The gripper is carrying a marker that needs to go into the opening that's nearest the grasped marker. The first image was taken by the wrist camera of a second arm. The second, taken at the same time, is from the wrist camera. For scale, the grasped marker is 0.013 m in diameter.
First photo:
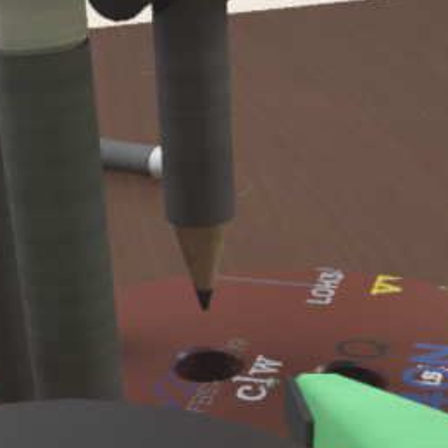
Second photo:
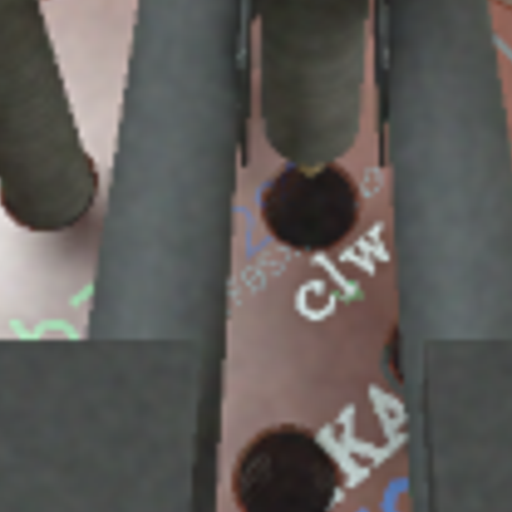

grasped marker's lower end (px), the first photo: (205, 308)
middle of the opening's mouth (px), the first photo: (208, 363)
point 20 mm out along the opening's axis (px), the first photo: (202, 271)
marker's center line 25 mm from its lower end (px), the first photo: (198, 186)
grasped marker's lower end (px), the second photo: (310, 174)
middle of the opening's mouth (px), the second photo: (310, 204)
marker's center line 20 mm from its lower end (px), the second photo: (311, 118)
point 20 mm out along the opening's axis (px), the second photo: (310, 152)
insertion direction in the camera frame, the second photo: [0.00, 0.53, 0.85]
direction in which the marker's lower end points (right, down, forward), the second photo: [-0.01, 0.53, 0.85]
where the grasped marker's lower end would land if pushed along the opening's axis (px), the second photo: (310, 204)
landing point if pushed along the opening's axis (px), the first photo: (208, 363)
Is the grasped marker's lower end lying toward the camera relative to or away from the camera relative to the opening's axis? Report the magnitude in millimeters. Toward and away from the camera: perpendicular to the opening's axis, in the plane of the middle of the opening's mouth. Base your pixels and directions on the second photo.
0 mm
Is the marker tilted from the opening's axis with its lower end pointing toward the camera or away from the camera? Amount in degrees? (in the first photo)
0°
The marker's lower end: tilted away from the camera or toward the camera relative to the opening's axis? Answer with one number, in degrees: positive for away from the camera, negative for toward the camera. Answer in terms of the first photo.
0
